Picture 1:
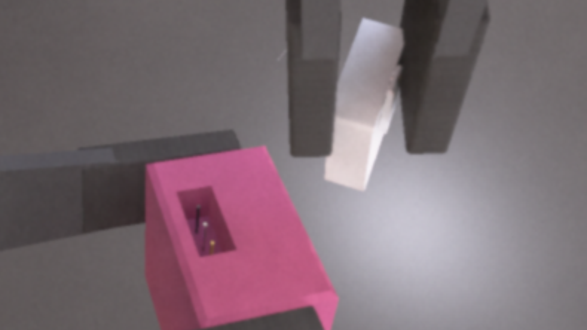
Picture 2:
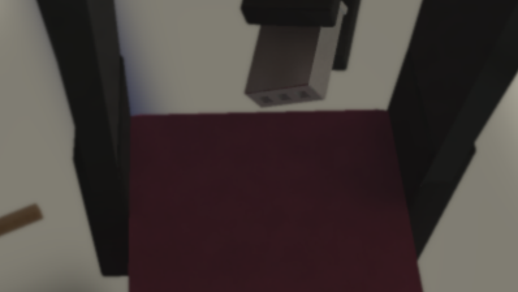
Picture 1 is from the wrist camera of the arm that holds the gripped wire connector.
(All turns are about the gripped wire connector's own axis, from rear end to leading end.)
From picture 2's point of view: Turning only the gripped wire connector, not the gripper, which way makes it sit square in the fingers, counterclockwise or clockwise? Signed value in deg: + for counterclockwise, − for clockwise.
-21
